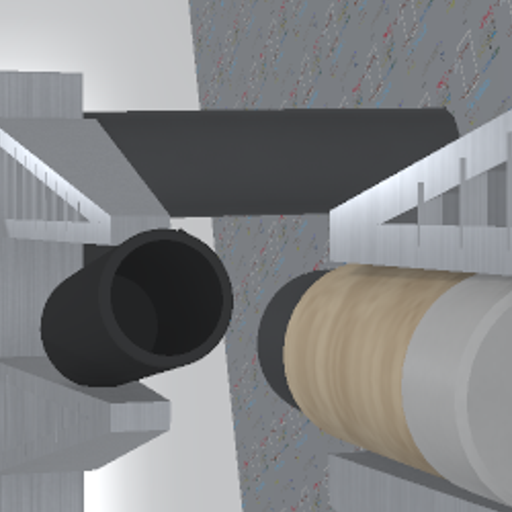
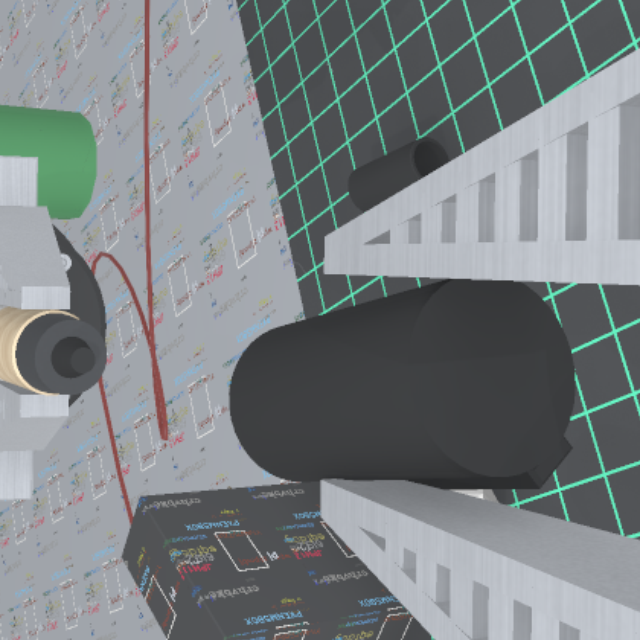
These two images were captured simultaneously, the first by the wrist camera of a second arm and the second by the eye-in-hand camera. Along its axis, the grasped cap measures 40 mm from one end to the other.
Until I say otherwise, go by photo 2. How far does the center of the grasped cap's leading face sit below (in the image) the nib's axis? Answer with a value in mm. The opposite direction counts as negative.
-1.6

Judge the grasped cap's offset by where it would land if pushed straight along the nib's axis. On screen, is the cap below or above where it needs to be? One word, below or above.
above

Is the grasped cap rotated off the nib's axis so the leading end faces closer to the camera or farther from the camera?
Farther

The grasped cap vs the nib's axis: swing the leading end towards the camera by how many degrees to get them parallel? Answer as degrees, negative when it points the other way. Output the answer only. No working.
3

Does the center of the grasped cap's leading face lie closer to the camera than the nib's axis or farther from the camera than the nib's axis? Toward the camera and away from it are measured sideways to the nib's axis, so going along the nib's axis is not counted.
Farther

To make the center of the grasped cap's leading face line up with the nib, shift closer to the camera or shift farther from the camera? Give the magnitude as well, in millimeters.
Closer, 5.6 mm

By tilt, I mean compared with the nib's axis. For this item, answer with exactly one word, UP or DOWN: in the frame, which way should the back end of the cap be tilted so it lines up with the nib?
DOWN

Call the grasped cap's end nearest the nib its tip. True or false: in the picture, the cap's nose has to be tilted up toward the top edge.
True
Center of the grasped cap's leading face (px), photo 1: (167, 297)
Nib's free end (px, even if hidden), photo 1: (300, 336)
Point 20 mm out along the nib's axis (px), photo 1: (236, 321)
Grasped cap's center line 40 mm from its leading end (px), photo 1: (100, 328)
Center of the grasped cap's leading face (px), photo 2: (298, 402)
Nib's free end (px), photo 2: (83, 360)
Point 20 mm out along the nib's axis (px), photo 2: (122, 370)
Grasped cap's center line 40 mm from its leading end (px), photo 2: (492, 373)
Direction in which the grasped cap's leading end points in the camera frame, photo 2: [-0.42, 0.18, 0.89]
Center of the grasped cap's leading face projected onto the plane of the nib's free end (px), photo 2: (113, 358)
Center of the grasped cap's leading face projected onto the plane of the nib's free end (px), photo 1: (354, 336)

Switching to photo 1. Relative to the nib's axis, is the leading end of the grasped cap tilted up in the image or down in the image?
Up

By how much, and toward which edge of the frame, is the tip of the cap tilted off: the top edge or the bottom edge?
11° toward the top edge
